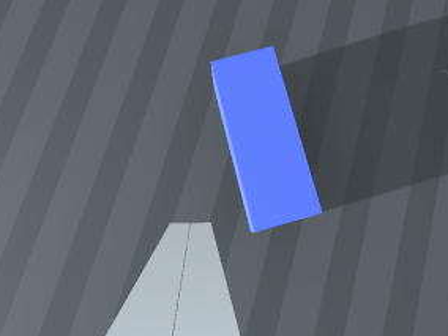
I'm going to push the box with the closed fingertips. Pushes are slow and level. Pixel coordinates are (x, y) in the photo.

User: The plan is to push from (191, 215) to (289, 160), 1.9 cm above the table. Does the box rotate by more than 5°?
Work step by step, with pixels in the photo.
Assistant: In the photo, it goes mostly right.
The center of mass is at (261, 142).
The push's line passes below the center of mass.
Pushing right, below the center of mass, turns it counterclockwise.
Answer: Yes
